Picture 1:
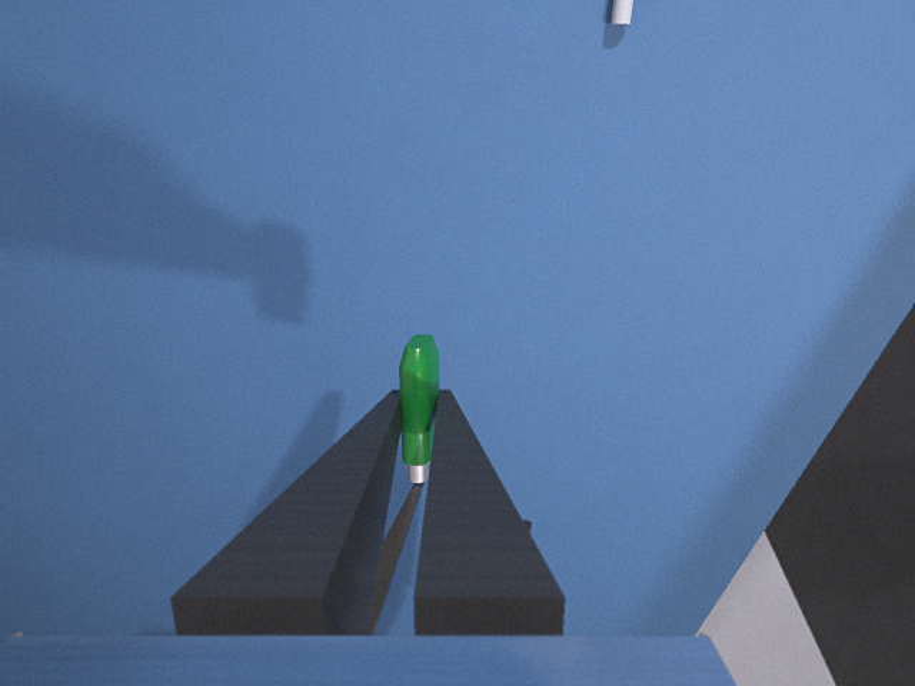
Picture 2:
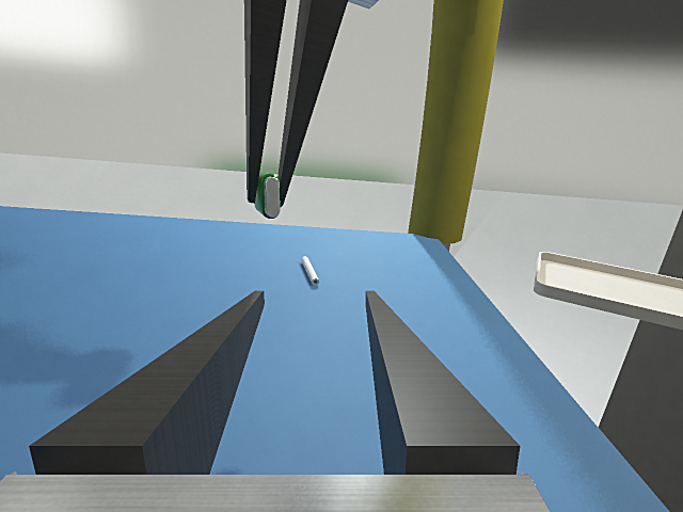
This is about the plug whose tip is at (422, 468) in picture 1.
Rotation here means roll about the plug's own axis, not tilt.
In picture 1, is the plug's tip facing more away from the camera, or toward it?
away
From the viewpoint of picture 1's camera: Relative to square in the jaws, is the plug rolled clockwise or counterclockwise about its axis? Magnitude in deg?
10 degrees clockwise
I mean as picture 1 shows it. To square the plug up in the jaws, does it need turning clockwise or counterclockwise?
counterclockwise
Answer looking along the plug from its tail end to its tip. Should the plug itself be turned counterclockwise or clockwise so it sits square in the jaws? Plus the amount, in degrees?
10 degrees counterclockwise
